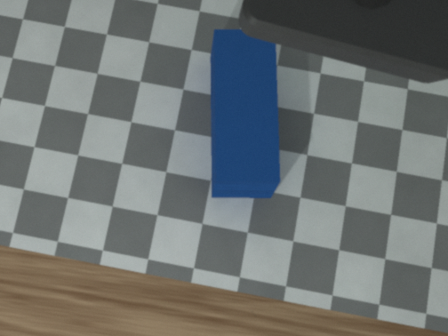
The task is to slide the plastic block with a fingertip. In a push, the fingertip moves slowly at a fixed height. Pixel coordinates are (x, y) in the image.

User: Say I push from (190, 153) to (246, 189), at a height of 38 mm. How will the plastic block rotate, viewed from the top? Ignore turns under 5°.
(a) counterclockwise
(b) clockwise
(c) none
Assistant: a

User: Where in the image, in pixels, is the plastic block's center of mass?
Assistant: (243, 115)

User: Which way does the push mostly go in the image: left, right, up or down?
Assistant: right
